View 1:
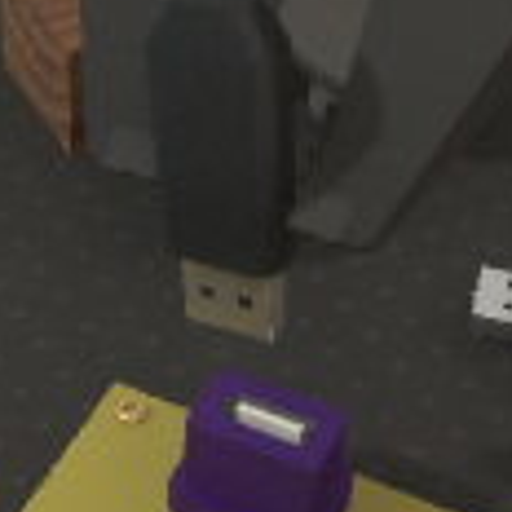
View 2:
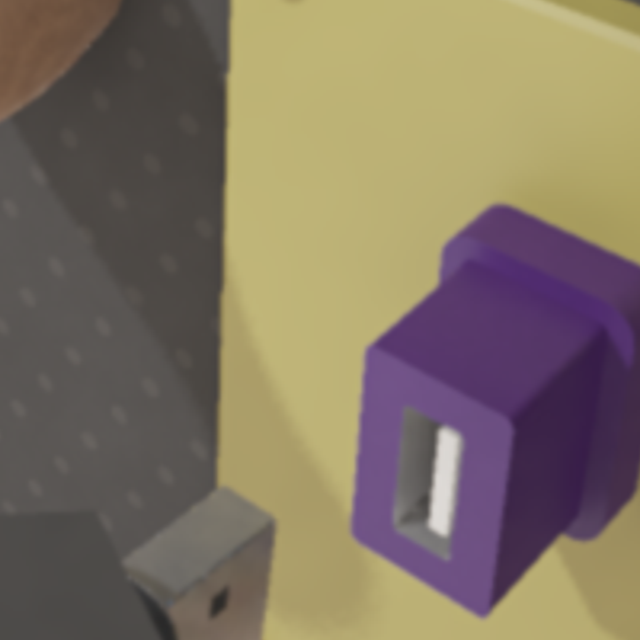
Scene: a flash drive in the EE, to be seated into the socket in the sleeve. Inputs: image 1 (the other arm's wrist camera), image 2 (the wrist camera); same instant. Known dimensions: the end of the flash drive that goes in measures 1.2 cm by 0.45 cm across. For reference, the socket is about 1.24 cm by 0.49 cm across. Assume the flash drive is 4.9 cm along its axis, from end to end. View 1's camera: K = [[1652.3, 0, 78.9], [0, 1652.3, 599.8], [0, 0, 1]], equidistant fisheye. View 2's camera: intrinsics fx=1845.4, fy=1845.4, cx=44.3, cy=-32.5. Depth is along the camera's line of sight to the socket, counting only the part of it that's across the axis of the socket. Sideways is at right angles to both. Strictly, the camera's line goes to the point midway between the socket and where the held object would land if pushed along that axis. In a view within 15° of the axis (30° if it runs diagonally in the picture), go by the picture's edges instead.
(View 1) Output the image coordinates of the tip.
(235, 319)
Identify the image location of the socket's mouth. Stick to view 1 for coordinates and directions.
(267, 418)
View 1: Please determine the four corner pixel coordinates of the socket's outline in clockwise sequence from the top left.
(233, 390), (316, 422), (301, 446), (218, 414)
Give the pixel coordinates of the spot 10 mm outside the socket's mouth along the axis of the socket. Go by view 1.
(272, 366)
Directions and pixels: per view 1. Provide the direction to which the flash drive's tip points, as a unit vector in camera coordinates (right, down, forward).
[0.11, 0.61, 0.78]
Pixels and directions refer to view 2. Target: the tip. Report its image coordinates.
(244, 569)
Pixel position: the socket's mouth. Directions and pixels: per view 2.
(426, 483)
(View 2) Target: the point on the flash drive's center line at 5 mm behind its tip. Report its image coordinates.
(195, 609)
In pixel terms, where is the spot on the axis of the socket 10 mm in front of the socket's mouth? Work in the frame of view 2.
(345, 563)
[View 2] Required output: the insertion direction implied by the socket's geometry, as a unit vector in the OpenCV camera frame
[0.69, -0.38, 0.62]
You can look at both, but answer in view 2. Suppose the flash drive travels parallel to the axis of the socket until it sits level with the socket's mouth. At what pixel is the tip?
(404, 420)
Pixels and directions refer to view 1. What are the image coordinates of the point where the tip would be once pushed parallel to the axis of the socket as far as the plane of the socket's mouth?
(229, 417)
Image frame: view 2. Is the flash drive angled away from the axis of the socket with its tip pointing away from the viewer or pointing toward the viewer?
away
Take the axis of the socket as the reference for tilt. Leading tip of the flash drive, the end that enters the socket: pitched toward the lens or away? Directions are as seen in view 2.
Away
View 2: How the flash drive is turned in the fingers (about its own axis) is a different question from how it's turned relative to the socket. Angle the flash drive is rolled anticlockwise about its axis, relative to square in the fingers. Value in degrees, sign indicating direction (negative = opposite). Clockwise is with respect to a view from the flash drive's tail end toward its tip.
0.0
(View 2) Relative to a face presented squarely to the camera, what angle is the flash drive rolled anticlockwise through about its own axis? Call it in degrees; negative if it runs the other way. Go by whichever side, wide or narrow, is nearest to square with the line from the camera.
+30.6
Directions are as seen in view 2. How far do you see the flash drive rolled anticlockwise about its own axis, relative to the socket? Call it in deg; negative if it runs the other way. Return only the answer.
0.0
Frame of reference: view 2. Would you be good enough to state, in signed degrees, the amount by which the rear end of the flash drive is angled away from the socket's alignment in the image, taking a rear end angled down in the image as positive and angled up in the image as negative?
-3.0°
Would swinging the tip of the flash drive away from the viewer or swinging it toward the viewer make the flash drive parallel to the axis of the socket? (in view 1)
away
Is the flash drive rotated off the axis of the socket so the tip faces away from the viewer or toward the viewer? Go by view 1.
toward
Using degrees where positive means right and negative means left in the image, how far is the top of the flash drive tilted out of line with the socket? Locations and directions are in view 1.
-5.4°
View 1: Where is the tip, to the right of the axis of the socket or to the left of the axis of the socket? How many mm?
left, 5.1 mm
